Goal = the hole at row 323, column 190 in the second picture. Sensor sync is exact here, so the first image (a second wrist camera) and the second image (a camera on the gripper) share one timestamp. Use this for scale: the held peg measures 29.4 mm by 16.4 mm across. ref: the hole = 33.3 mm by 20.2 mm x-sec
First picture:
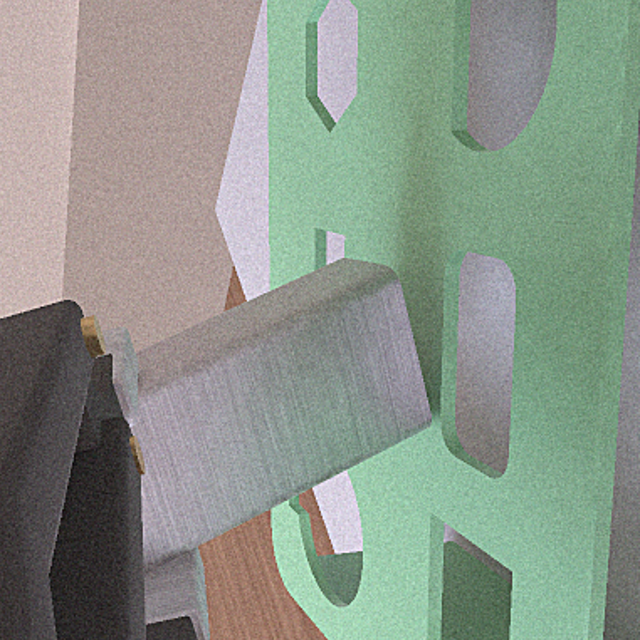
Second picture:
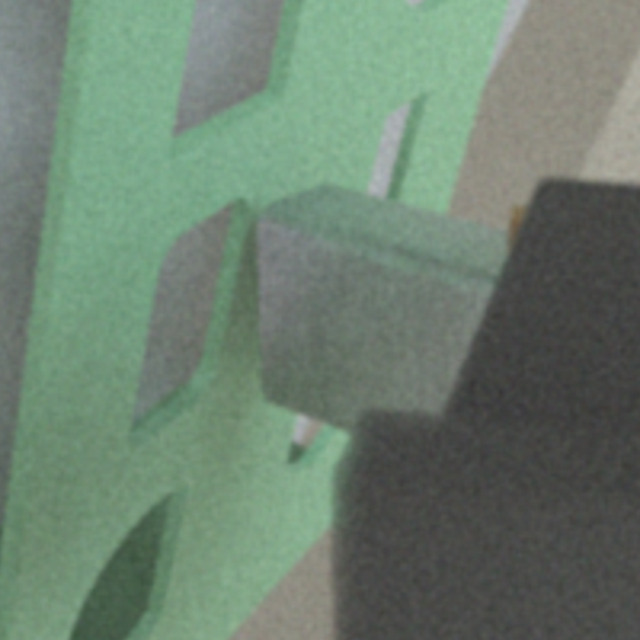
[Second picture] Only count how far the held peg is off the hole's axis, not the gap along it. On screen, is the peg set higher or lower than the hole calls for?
higher
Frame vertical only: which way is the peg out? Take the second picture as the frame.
Toward the top
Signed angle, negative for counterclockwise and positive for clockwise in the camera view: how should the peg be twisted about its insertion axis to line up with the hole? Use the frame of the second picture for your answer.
-2°
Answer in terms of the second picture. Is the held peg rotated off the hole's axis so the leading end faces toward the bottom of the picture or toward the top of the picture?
Down
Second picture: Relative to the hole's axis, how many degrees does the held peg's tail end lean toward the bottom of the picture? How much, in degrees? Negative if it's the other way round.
-6
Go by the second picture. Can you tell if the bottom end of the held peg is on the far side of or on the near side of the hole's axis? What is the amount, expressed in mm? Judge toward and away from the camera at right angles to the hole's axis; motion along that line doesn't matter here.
Far side, 13.7 mm
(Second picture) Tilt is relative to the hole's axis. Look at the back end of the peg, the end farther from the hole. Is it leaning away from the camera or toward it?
Toward it
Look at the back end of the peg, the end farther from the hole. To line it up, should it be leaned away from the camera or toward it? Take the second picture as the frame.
Away
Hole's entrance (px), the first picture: [475, 362]
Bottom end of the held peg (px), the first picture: [384, 342]
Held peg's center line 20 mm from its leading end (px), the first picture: [284, 391]
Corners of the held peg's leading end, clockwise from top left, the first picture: [334, 255], [396, 266], [435, 432], [372, 409]
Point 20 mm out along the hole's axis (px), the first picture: [349, 374]
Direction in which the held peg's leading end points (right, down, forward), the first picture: [0.89, -0.40, 0.24]
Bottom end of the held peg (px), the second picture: [300, 293]
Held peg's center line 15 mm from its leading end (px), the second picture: [385, 321]
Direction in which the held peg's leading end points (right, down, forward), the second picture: [-0.84, -0.23, 0.49]
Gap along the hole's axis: 6.7 mm
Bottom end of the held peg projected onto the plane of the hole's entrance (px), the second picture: [259, 273]
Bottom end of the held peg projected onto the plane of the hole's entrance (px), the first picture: [422, 339]
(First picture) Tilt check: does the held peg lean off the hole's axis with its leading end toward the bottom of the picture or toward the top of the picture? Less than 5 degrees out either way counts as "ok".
Up
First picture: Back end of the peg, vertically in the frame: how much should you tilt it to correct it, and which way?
19°, up
